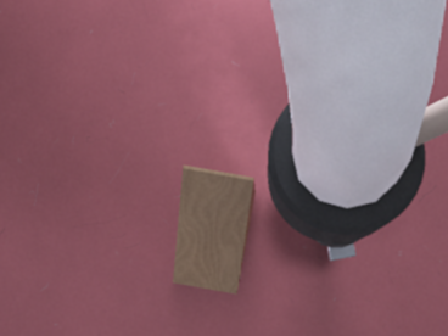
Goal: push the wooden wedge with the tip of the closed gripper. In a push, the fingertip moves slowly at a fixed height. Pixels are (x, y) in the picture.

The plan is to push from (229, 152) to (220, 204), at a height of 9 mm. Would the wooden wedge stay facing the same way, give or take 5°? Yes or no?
Yes
